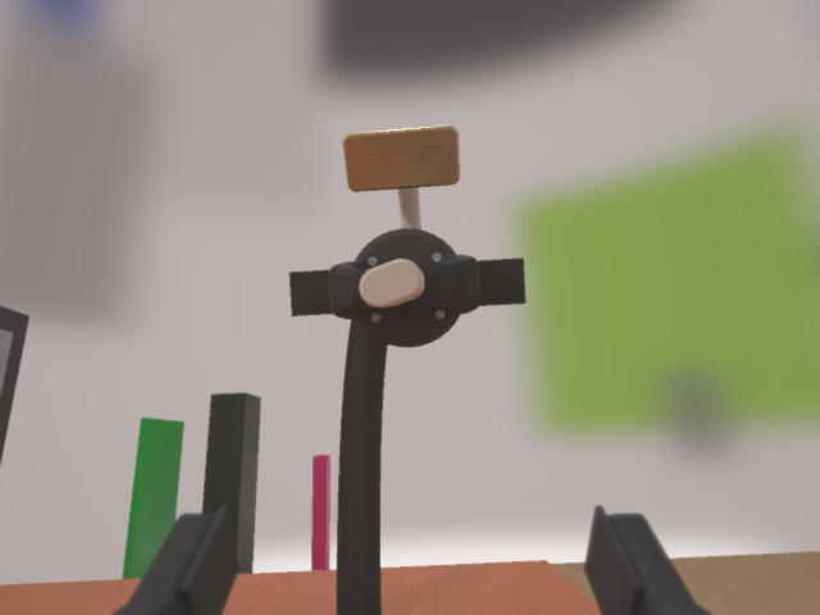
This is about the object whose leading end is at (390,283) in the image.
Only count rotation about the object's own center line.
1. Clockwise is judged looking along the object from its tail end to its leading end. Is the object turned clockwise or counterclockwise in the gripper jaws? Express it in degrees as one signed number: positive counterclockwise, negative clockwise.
-16
